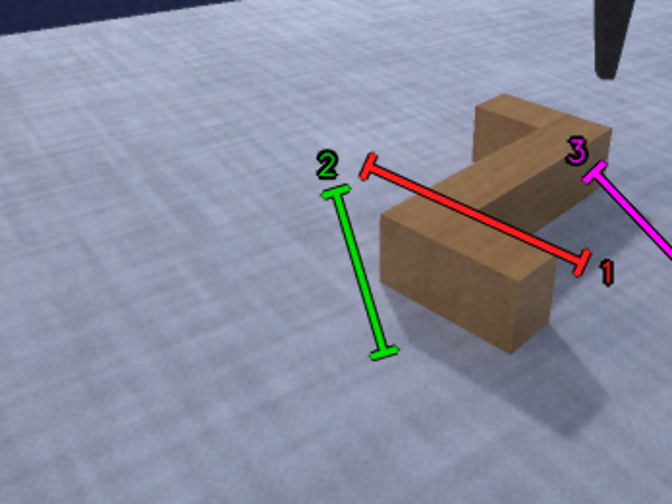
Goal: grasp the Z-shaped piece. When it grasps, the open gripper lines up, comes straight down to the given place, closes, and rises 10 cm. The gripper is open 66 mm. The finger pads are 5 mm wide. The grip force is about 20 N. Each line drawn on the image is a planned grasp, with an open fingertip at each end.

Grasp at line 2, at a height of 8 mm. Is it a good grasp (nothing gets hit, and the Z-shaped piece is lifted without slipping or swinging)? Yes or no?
No
